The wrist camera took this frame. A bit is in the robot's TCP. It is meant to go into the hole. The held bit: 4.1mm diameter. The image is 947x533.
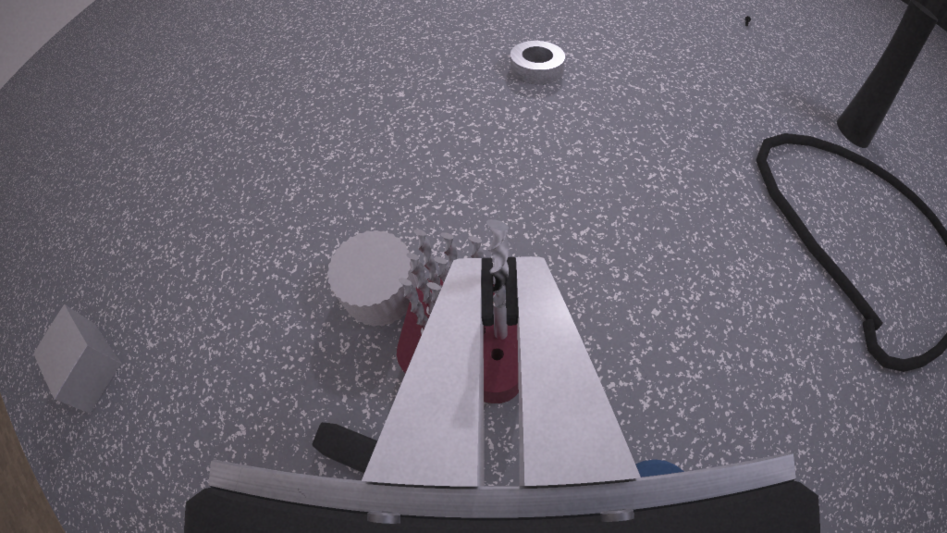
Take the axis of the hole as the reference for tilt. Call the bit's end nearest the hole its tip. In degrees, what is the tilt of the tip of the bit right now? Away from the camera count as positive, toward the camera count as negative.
+5°
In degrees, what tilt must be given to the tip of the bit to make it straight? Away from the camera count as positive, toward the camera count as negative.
-5°
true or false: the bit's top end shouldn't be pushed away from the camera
false
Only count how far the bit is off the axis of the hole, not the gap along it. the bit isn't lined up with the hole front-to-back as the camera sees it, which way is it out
forward, toward the camera
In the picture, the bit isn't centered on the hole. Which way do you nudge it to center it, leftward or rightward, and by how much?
Leftward, 2 mm
